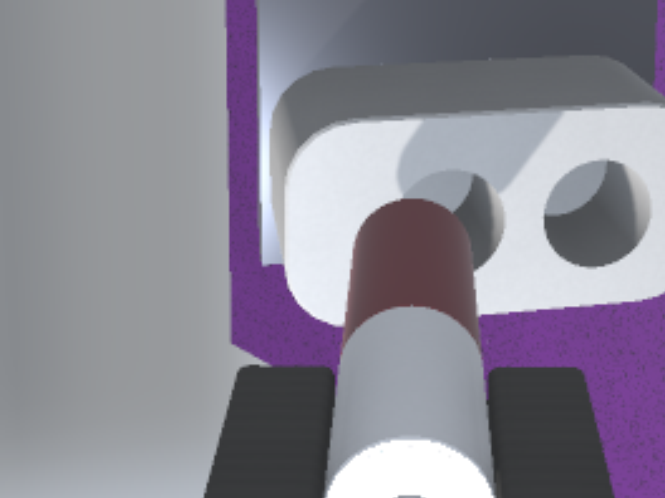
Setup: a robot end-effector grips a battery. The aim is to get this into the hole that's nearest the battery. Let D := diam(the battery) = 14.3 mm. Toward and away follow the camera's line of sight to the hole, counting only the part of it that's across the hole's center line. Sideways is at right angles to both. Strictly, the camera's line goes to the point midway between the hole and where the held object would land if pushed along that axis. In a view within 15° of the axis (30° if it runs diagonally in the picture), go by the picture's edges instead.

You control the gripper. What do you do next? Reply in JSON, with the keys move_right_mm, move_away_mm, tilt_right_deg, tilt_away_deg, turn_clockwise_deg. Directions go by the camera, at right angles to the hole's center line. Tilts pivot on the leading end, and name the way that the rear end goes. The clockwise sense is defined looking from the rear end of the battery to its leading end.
{"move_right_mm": 5.6, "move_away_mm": 2.8, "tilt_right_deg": 10, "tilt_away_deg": 5, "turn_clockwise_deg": 0}
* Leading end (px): (412, 252)
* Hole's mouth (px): (448, 225)
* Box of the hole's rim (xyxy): [392, 170, 504, 279]
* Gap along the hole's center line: 8 mm
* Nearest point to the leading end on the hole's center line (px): (462, 250)
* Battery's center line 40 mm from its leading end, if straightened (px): (496, 442)
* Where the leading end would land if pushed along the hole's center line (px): (400, 227)
